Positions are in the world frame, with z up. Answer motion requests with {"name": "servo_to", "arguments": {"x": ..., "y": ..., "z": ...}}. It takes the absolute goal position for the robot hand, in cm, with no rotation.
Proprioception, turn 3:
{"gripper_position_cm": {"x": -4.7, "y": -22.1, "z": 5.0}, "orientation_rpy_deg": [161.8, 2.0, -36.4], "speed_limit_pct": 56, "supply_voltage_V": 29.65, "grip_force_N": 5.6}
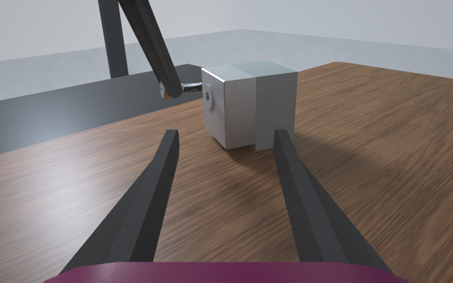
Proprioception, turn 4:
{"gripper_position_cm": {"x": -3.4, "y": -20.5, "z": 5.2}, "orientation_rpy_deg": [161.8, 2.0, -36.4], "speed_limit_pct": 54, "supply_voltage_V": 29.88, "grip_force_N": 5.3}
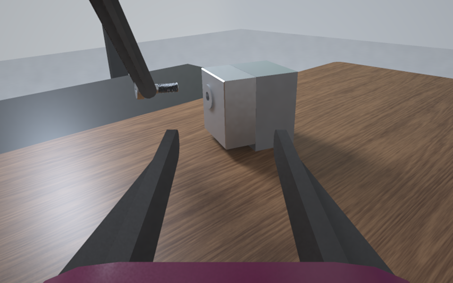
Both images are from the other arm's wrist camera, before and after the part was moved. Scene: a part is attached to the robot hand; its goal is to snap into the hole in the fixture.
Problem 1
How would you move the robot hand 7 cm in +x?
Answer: {"name": "servo_to", "arguments": {"x": 3.6, "y": -20.5, "z": 5.2}}
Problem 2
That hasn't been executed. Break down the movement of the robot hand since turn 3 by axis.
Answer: {"x": 1.3, "y": 1.6, "z": 0.2}
